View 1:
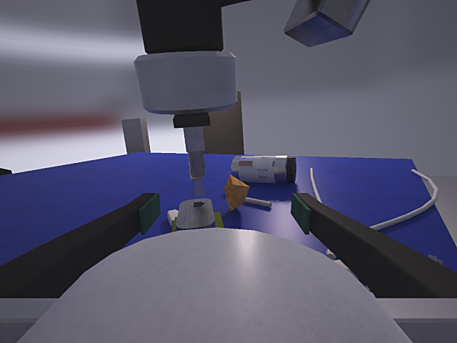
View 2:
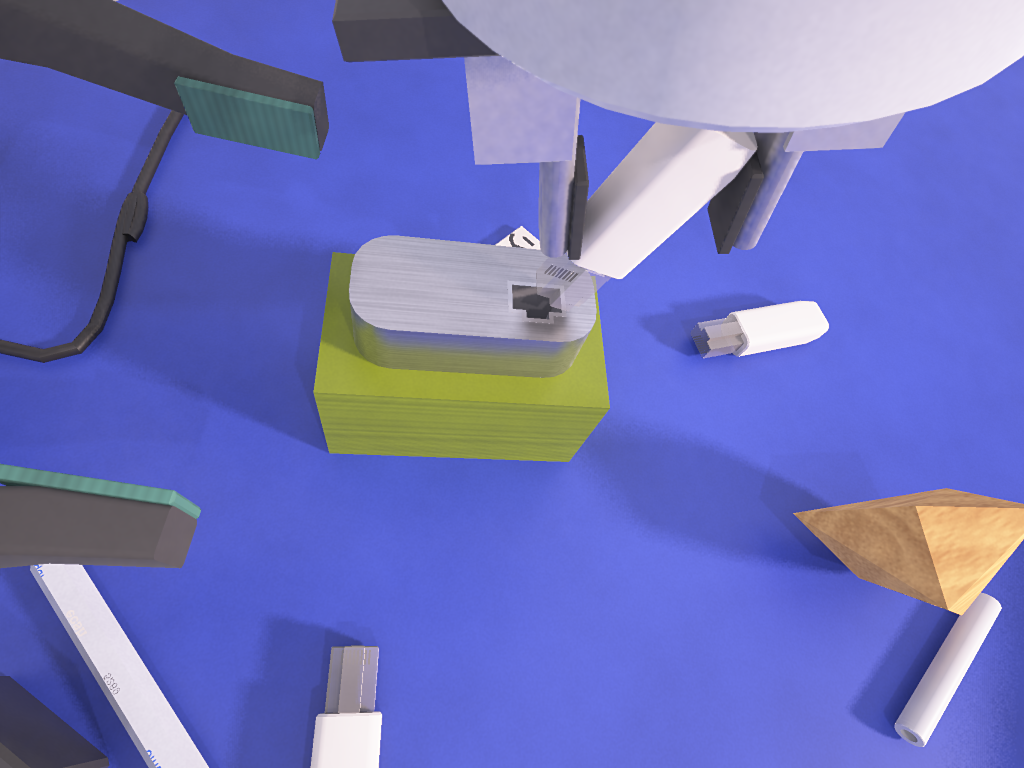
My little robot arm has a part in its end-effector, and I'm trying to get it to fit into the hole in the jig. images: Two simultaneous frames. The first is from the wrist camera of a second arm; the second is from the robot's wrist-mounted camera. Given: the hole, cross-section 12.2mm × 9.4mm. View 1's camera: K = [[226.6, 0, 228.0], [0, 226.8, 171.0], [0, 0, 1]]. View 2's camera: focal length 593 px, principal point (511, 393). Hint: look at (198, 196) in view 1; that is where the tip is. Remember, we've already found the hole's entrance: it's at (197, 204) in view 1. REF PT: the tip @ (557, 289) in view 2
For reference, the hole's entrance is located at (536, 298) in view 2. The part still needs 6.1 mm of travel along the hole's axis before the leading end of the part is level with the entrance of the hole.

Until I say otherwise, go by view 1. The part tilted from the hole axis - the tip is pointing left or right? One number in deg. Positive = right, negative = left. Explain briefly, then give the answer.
Tip at (198, 196)
10 mm back along its center line: (197, 184)
If it were straight, that would be at (197, 185)
The difference has a component of 0.2 px right
At about 1.17 px/mm, that's 0.2 / 1.17 = 0.2 mm
Its top leans asin(0.2 / 10) = 1° that way, so its tip points left
=> -1
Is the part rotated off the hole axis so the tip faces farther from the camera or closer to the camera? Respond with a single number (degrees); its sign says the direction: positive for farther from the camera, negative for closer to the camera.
-18
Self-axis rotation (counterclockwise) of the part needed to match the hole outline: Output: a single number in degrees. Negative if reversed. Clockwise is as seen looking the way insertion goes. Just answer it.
0
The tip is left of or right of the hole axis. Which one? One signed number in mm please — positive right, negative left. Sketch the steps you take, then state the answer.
Tip at (198, 196), hole at (197, 204)
Gap along the axis ≈ 6.1 mm
Pushed straight in, it lands at (199, 202)
Its miss has a component of 1.8 px right
Scale that way ≈ 1.17 px/mm
Offset = 1.8 / 1.17 = 1.5 mm
=> 1.5
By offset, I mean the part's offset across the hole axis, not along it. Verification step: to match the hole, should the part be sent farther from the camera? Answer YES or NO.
NO
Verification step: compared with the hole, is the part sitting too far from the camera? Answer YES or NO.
YES
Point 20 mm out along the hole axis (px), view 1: (195, 181)
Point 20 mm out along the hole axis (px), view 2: (556, 244)
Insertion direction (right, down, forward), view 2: [-0.18, 0.44, 0.88]
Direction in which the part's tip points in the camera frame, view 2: [-0.47, 0.40, 0.79]
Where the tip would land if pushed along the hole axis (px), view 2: (550, 304)
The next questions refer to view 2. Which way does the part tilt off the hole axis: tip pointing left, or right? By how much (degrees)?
Left, 17 degrees
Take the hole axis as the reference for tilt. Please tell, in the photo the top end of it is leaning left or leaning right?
right
